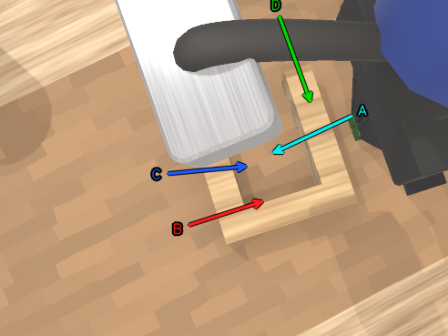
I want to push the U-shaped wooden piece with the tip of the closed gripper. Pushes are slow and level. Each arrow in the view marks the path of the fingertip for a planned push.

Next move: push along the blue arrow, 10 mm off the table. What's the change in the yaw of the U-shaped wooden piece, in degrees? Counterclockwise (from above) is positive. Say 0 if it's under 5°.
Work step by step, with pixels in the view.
The push goes from [168, 173] to [245, 166].
In the view, it goes mostly right.
The center of mass is at [271, 167].
The push's line passes through the center of mass.
Pushing right, through the center of mass, slides it with almost no turn.
Answer: 0
